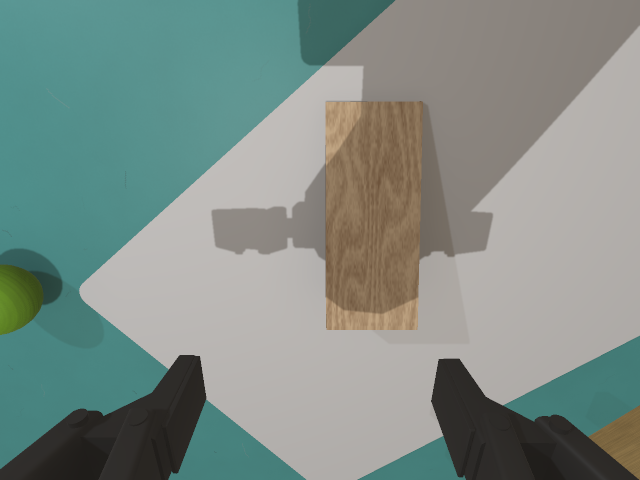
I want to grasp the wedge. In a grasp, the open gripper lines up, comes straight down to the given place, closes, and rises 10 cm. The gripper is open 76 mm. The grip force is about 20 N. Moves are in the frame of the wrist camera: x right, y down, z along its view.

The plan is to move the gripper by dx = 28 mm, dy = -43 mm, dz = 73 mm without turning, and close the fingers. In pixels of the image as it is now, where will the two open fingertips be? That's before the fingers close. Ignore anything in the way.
(300, 244) and (441, 246)

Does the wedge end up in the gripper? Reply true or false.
true
